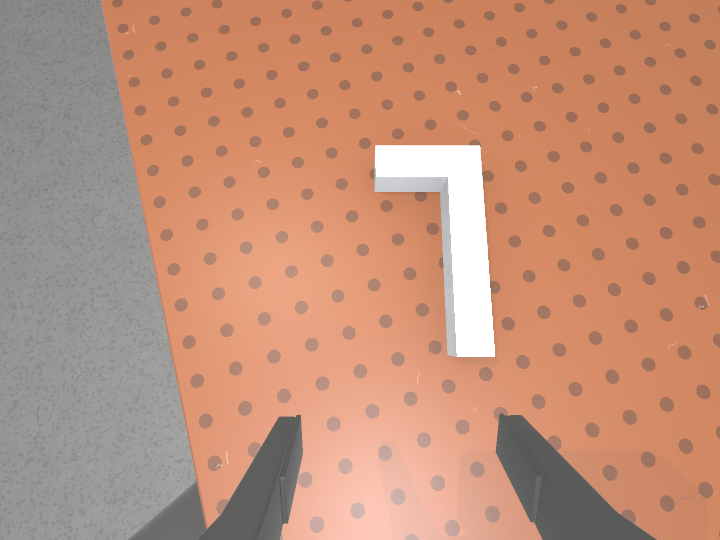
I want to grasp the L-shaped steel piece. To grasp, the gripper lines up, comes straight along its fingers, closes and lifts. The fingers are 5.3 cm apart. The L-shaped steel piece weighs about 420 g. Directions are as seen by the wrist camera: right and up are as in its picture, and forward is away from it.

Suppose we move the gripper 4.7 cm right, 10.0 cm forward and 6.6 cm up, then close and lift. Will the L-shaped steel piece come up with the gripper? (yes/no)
yes

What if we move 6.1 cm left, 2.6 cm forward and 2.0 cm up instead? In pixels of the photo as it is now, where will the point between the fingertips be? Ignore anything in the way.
(212, 341)

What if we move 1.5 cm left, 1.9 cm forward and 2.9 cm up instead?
(347, 318)
